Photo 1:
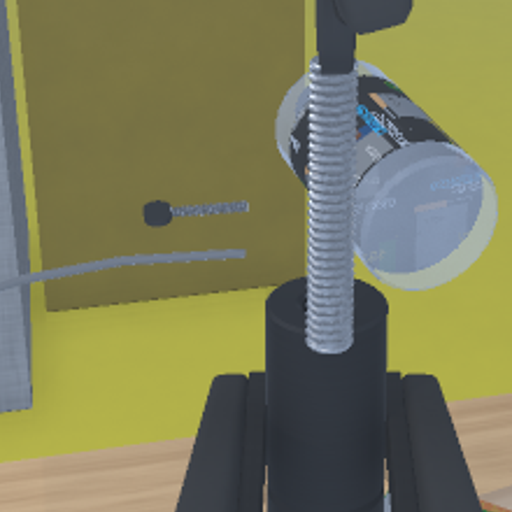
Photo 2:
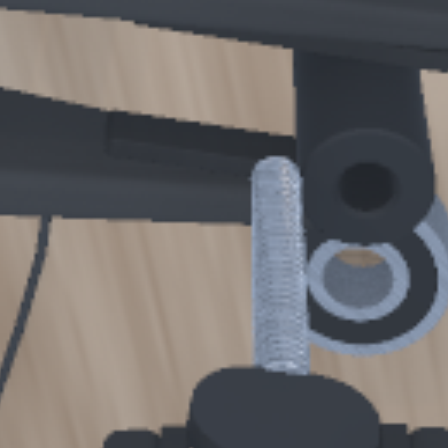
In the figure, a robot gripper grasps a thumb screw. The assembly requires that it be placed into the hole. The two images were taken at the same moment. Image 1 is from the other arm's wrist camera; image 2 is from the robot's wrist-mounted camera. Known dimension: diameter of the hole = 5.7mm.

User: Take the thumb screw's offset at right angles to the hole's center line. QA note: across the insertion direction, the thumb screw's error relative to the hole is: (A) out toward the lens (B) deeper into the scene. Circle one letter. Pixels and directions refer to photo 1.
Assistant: A

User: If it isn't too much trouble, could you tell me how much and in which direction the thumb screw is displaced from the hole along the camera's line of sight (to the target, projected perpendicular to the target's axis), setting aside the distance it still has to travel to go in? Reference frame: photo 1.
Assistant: 9.1 mm toward the camera

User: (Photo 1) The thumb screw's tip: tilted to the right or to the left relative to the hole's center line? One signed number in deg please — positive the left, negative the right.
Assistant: 0.5

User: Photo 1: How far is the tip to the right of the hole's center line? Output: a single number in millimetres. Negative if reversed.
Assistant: 0.3
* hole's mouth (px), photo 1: (326, 301)
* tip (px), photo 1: (329, 342)
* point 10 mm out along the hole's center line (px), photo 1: (327, 219)
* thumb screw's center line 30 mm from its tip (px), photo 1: (333, 70)
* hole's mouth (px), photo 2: (366, 190)
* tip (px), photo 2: (275, 176)
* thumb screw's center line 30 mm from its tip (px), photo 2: (282, 378)
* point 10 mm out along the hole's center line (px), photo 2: (372, 250)
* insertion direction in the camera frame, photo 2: [0.01, -0.42, 0.91]
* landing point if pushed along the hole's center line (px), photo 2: (275, 175)
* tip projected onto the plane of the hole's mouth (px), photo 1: (329, 344)
